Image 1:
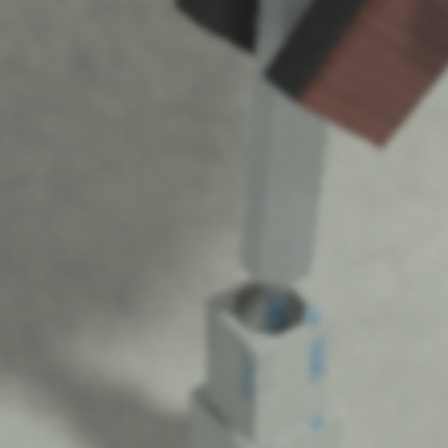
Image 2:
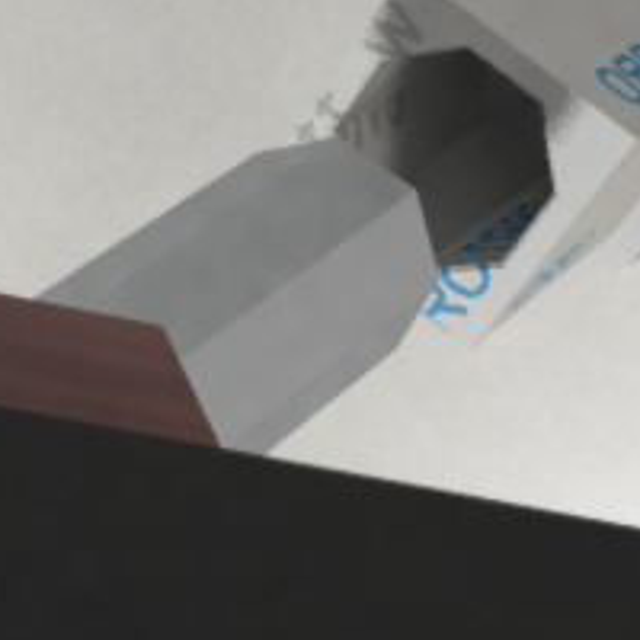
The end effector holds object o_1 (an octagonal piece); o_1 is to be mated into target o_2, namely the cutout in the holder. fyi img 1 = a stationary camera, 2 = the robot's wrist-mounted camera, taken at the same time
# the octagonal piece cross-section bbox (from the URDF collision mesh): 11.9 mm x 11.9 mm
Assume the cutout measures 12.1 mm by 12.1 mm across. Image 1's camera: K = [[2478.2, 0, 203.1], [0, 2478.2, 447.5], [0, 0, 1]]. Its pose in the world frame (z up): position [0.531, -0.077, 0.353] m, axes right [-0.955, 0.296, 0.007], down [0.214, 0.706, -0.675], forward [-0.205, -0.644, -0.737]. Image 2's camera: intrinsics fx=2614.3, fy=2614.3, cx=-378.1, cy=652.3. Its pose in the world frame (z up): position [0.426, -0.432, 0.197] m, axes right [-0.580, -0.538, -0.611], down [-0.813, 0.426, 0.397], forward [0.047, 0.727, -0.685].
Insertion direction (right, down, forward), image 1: [-0.01, 0.68, 0.74]
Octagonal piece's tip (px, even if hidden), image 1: (276, 261)
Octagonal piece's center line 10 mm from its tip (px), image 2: (240, 313)
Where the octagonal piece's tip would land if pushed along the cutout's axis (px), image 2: (423, 184)

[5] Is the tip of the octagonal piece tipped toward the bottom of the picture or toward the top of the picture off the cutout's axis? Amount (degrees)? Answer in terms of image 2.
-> Up, 3.8°

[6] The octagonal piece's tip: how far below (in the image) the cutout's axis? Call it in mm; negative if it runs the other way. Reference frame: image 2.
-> 1.4

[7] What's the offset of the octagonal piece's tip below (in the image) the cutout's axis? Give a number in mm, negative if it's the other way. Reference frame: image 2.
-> 1.4
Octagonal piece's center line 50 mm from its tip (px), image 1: (298, 35)
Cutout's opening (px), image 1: (269, 308)
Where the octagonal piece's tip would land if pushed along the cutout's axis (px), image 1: (274, 313)
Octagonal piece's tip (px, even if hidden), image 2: (333, 245)
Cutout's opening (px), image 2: (439, 162)
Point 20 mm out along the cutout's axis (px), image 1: (272, 220)

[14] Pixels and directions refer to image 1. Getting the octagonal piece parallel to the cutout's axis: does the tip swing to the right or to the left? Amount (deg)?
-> Right, 2.2°
